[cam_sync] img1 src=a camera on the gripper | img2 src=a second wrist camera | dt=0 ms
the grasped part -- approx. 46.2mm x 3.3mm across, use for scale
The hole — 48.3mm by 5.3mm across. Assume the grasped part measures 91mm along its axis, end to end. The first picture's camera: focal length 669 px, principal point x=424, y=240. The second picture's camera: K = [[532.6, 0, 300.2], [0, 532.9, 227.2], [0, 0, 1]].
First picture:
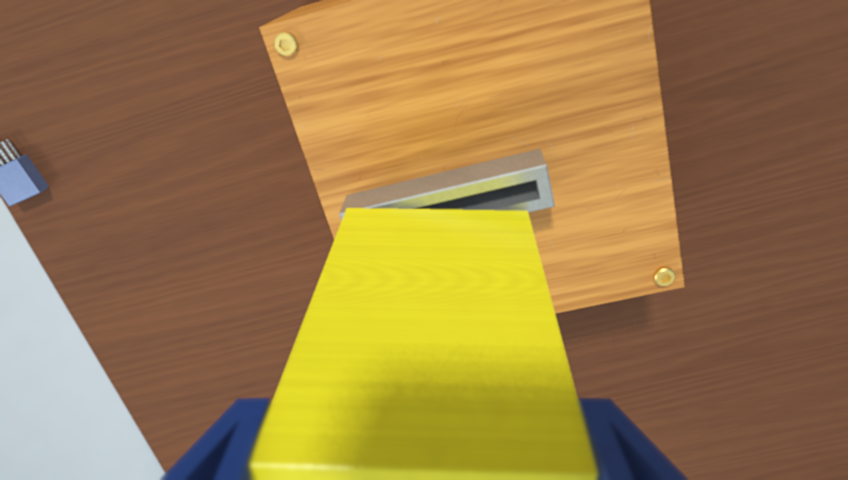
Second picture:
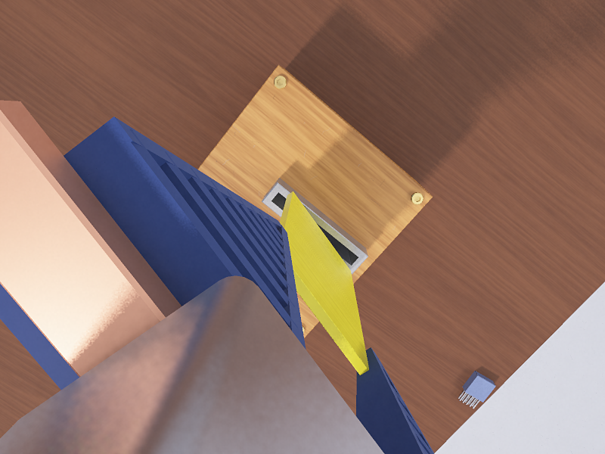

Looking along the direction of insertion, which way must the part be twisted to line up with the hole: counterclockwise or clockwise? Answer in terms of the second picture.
counterclockwise

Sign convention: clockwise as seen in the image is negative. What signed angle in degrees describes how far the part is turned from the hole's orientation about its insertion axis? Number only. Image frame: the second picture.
-15

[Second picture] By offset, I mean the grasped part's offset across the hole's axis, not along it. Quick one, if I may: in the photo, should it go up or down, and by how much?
Up, 1.6 mm

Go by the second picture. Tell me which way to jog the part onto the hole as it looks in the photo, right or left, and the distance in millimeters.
Left, 1.9 millimeters

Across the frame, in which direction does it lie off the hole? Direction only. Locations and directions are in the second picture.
right

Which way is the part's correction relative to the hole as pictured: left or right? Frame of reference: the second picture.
Left
